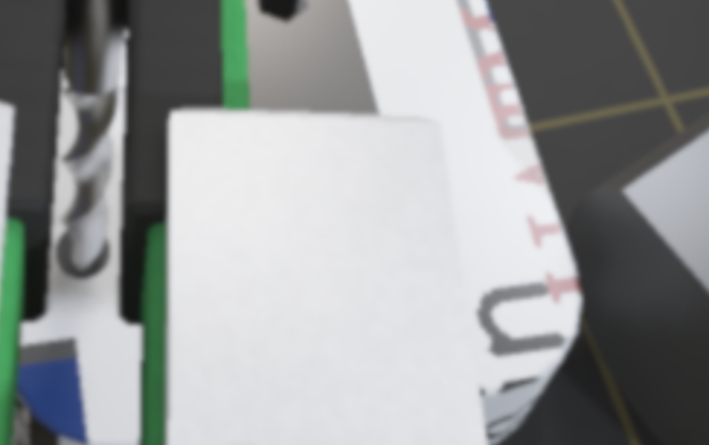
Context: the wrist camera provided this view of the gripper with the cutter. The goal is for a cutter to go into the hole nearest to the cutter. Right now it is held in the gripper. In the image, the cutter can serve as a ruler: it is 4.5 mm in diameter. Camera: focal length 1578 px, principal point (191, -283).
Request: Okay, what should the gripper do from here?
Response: It's lined up and straight, so guide it straight in.
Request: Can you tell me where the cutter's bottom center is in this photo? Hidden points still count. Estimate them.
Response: (81, 246)
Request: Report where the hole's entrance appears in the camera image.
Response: (82, 251)
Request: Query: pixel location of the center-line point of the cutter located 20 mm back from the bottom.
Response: (88, 142)
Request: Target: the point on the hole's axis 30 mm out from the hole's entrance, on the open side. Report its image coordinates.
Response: (90, 88)
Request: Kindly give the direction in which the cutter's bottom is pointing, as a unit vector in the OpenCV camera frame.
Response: [-0.08, 0.67, 0.74]
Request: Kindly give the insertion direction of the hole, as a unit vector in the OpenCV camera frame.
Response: [-0.07, 0.67, 0.74]
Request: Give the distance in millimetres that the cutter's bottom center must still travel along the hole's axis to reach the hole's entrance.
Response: 1.1 mm
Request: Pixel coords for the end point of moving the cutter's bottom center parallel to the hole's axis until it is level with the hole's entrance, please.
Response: (81, 251)
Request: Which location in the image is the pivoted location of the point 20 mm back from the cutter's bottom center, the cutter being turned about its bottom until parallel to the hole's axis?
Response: (86, 142)
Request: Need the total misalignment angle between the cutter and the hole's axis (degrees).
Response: 0
